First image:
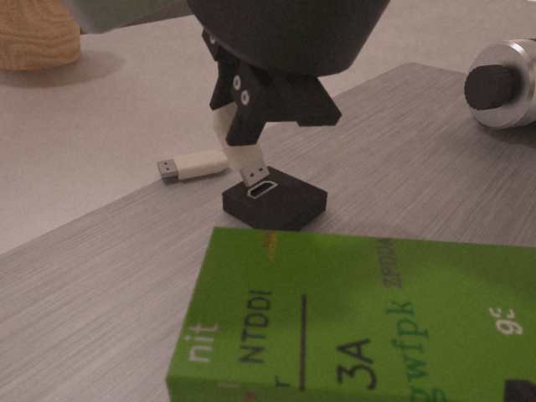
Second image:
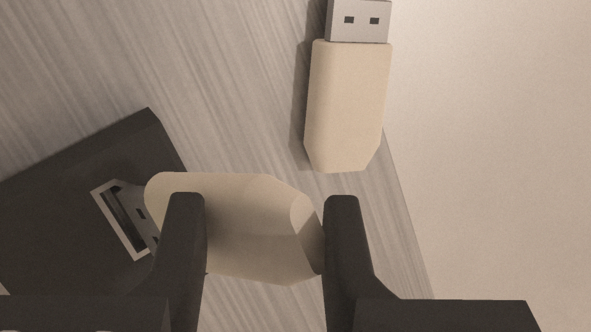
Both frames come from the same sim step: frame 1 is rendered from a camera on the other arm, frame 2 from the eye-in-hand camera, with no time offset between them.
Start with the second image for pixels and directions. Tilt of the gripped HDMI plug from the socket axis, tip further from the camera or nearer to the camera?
further
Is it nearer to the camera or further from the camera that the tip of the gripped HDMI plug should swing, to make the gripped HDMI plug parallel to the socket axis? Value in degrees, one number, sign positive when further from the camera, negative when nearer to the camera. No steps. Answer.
-5.2
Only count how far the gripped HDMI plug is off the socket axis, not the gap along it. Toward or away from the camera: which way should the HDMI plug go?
Away from the camera
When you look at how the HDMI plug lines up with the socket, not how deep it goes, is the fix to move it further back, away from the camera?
Yes
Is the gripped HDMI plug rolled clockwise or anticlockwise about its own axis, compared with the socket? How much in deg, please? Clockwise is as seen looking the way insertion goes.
clockwise, 1.2°
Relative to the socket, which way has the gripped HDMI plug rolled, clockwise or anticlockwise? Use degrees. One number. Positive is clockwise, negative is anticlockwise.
1.2
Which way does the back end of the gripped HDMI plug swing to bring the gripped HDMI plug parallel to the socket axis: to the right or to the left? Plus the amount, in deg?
left, 30.4°
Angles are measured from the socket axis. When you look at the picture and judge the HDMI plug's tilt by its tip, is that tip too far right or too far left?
The tip is too far left.
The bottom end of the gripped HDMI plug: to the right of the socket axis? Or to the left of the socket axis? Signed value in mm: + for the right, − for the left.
1.8
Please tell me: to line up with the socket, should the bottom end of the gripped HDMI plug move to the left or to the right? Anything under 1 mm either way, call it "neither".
left
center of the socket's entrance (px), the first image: [261, 188]
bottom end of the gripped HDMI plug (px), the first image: [257, 181]
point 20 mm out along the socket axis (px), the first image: [261, 151]
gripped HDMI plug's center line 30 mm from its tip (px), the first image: [230, 122]
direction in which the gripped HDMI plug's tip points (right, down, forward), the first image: [0.40, 0.89, 0.24]
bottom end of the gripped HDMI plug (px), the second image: [142, 218]
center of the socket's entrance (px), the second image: [131, 217]
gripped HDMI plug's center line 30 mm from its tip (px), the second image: [268, 230]
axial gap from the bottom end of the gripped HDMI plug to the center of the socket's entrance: 3.9 mm
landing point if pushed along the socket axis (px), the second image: [138, 209]
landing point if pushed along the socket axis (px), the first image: [257, 187]
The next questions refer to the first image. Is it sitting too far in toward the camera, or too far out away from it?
Too far out away from it
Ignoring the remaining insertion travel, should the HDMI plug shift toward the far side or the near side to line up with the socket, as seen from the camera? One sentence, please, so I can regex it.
It should shift toward the near side.
